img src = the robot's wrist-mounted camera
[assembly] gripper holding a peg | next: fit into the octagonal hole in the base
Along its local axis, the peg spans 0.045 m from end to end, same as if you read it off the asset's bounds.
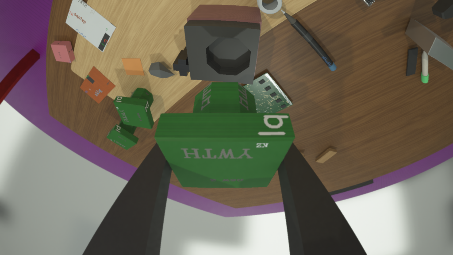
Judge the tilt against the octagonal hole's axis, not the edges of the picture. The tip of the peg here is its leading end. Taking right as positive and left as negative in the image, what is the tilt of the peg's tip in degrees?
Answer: -7°

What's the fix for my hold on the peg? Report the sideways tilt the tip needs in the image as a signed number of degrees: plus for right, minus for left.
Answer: 7°

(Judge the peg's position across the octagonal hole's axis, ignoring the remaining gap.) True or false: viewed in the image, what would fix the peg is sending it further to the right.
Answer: False

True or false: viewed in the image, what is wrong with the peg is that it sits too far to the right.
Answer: True

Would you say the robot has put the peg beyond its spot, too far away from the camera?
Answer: Yes

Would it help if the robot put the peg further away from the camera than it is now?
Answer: No

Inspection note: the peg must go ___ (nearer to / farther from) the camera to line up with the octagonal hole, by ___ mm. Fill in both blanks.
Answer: Nearer to, 2.0 mm
